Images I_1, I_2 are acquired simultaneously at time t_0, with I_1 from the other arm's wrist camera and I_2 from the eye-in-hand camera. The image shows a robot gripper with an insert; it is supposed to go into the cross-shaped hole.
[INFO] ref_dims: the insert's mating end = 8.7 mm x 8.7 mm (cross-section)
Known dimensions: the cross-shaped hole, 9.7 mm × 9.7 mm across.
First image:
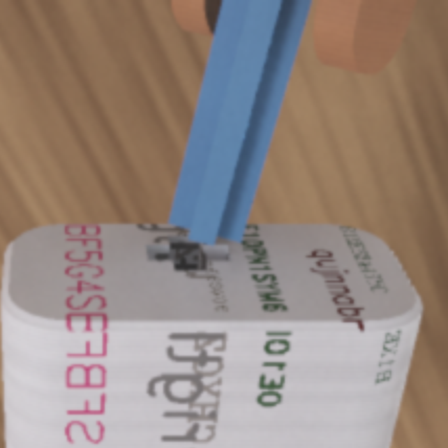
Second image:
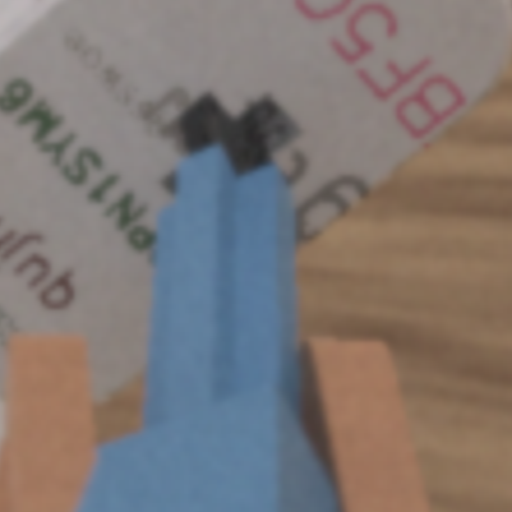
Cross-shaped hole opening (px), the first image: (188, 252)
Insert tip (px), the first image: (206, 228)
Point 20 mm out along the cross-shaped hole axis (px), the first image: (203, 75)
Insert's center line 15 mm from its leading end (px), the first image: (241, 98)
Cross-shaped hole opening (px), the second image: (231, 157)
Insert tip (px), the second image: (225, 204)
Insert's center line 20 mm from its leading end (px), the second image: (222, 360)
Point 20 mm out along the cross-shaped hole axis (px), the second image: (272, 279)
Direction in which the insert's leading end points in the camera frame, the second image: [0.13, -0.53, 0.84]
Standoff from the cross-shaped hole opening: 2.4 mm
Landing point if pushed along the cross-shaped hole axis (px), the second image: (221, 190)
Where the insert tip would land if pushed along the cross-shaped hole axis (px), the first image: (204, 247)
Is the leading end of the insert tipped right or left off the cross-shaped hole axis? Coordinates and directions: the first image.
Left
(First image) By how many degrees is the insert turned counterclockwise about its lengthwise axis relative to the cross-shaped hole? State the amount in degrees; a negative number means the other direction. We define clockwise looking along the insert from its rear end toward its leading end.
-15
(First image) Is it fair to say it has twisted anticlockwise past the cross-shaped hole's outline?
No
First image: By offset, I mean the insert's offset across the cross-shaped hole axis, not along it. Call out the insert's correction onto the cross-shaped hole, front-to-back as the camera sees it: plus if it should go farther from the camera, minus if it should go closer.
-1.7 mm
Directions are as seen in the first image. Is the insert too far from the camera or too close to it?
Too far from the camera, by 1.7 mm.
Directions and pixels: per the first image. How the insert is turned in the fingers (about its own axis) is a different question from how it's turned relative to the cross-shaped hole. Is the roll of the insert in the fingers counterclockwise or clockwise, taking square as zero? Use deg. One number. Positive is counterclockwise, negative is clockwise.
+30
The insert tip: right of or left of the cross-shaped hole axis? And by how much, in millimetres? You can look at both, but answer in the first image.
1.8 mm right
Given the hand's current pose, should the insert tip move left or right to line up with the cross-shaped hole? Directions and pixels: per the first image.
Left
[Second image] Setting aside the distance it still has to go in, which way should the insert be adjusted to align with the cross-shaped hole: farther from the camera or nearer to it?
Nearer
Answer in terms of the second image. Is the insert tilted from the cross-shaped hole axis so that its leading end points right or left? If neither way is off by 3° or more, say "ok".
Right
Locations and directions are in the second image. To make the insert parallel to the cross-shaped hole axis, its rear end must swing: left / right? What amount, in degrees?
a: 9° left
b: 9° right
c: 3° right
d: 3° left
b
